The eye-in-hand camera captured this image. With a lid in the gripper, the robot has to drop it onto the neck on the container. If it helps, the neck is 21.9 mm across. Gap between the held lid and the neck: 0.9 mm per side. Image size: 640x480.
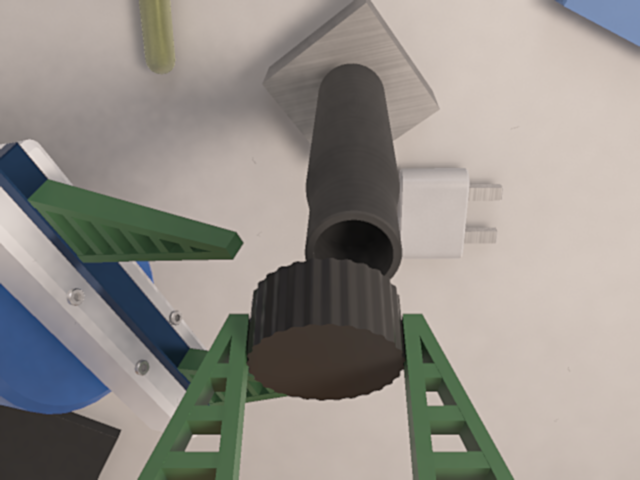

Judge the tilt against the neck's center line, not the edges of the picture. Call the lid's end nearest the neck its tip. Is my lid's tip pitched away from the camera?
No.
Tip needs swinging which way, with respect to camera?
Away from the camera.
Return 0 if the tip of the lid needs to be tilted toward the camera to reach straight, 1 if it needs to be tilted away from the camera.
1
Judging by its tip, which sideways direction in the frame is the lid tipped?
Left
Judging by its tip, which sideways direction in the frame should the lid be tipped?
Right
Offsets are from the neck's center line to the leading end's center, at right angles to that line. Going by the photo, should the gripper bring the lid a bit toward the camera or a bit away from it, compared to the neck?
A bit toward the camera, 1.2 mm.
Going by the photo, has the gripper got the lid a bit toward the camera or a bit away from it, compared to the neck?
A bit away from the camera, 1.2 mm.
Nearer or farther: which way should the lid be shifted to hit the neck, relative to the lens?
Nearer
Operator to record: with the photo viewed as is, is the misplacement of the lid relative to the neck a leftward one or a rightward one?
Leftward
